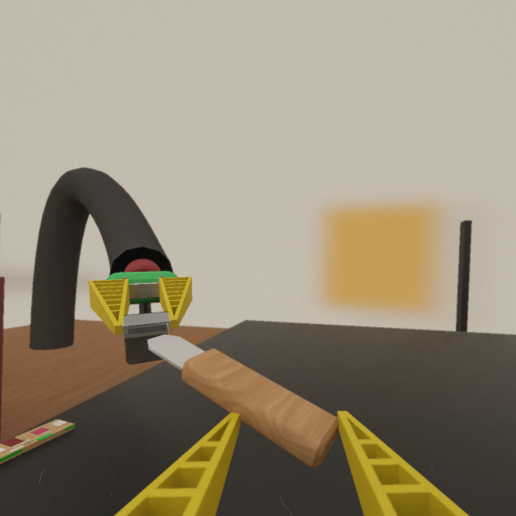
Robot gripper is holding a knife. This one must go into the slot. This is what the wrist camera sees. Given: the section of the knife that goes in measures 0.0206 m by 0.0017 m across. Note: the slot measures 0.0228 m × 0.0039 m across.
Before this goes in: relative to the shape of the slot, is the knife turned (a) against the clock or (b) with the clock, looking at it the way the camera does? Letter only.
b
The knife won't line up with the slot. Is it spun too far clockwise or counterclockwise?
It's spun 4° too far clockwise.
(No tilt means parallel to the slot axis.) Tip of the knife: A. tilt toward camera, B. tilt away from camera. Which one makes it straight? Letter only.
B
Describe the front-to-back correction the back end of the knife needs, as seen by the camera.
Leaning toward the camera
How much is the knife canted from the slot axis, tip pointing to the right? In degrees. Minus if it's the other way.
-31
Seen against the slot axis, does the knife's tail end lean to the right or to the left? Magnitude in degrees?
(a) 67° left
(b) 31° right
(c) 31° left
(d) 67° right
b
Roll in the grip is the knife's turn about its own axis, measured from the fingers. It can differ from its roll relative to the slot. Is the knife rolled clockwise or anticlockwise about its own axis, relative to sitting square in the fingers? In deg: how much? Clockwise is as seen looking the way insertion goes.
Clockwise, 23°
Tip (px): [156, 337]
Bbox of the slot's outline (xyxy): [127, 324, 167, 335]
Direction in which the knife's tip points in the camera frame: [-0.84, -0.30, 0.44]
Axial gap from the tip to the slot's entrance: 14 mm
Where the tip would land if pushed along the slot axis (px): [155, 330]
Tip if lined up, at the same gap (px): [148, 337]
